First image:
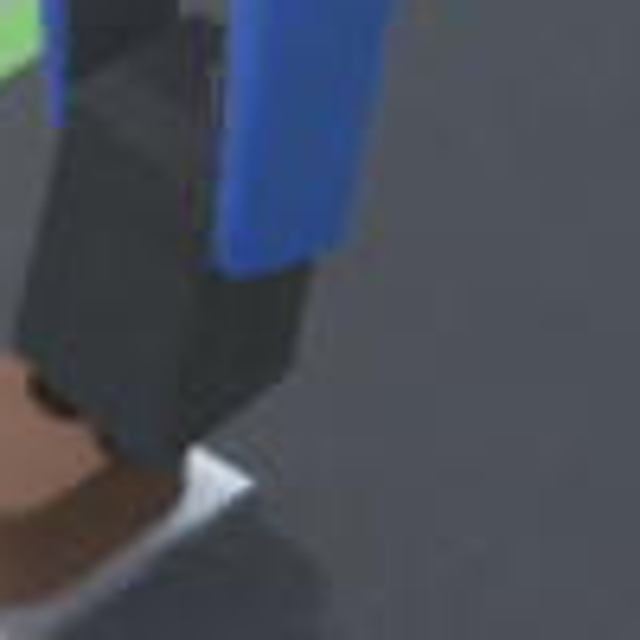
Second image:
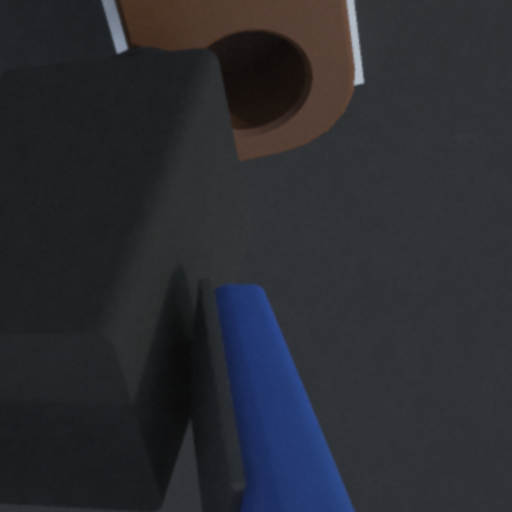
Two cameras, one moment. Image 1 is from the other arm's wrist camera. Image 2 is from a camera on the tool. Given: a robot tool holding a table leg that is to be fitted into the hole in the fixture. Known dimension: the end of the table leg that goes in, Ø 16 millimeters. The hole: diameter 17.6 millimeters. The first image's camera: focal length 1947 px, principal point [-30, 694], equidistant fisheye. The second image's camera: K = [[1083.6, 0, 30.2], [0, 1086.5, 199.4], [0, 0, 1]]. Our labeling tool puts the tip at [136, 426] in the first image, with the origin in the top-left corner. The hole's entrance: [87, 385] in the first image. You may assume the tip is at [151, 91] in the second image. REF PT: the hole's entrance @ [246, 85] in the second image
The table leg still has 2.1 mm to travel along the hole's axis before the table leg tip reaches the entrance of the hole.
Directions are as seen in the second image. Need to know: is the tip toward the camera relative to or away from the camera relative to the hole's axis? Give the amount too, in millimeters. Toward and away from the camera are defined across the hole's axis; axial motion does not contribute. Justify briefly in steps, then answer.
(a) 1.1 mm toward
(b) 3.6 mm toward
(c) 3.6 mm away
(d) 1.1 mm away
The second image: tip at [151, 91], hole at [246, 85]
The first image: tip at [136, 426], hole at [87, 385]
Let g be the gap along the axis, d the offset away from the second image's camera, and s the offset to the right in the second image
s ≈ -13.9 mm
In the second image it looks -2.6 mm out along the axis: 0.58 g + 0.81 d + 0.06 s = -2.6
In the first image it looks 7.2 mm across the axis (right is positive): 0.71 d - 0.7 s = 7.2
Solving: g = 1.9 mm, d = -3.6 mm
Final answer: b
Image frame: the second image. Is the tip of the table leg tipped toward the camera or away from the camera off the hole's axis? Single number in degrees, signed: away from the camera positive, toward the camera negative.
6
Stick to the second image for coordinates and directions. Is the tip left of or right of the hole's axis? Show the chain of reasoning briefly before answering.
Tip at [151, 91], hole at [246, 85]
Gap along the axis ≈ 2.1 mm
Pushed straight in, it lands at [150, 83]
Its miss has a component of 94.9 px left
Scale that way ≈ 6.84 px/mm
Offset = 94.9 / 6.84 = 13.9 mm
Final answer: Left
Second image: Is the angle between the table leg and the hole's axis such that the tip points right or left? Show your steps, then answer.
Tip at [151, 91]
50 mm back along its center line: [63, 320]
If it were straight, that would be at [181, 345]
The difference has a component of 110.6 px left
At about 8.91 px/mm, that's 110.6 / 8.91 = 12.4 mm
Its back end leans asin(12.4 / 50) = 14° that way, so its tip points right
Final answer: Right
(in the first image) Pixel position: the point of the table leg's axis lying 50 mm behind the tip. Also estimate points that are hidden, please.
[187, 191]
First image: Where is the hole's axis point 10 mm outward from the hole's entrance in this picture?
[88, 332]
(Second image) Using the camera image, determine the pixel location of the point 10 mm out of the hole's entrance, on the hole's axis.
[256, 125]
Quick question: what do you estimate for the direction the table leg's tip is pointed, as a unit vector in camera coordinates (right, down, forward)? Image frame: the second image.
[0.28, -0.59, 0.76]
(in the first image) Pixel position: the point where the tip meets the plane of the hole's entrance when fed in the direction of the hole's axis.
[135, 437]
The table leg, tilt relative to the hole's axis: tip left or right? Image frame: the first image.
Left
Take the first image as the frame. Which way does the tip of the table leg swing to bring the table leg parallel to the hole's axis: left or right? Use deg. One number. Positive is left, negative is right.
-6
